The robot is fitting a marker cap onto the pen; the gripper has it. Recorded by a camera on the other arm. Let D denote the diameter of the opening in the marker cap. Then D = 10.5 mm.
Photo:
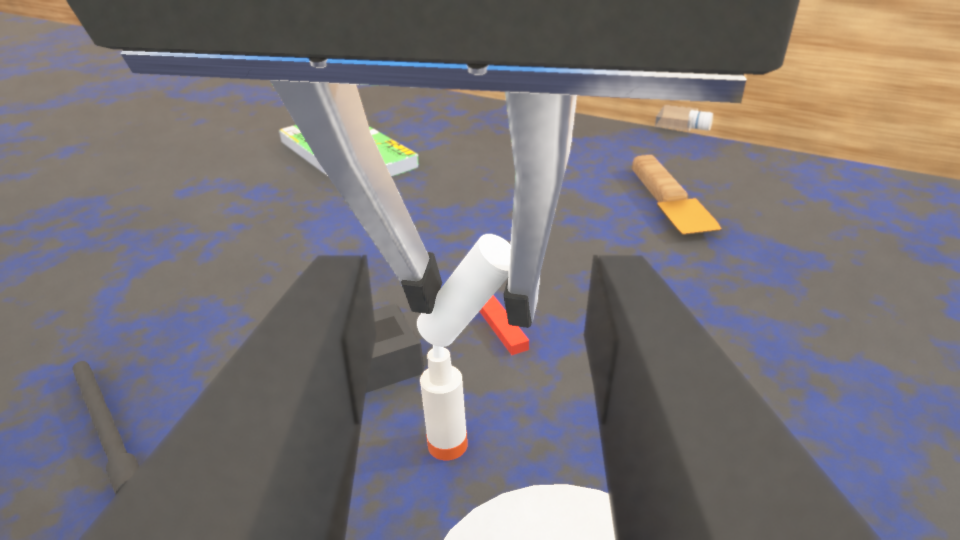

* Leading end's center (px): [435, 329]
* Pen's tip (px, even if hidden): [436, 338]
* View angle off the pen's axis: 51°
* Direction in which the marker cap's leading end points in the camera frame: [-0.50, 0.62, 0.60]
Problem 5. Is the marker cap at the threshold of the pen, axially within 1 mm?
No
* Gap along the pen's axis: 1.0 cm
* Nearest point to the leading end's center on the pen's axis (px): [434, 316]
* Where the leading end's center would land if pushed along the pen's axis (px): [437, 351]
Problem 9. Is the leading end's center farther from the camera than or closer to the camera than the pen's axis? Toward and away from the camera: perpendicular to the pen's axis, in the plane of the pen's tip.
Closer
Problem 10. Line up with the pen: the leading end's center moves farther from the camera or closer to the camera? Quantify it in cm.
0.7 cm farther
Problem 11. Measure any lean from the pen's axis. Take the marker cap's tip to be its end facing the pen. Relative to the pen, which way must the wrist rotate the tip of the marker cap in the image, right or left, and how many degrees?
Right, 31 degrees
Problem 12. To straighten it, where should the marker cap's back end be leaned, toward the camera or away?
It should be leaned away from the camera.
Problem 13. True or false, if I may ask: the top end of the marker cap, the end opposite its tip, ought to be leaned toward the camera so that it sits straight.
False
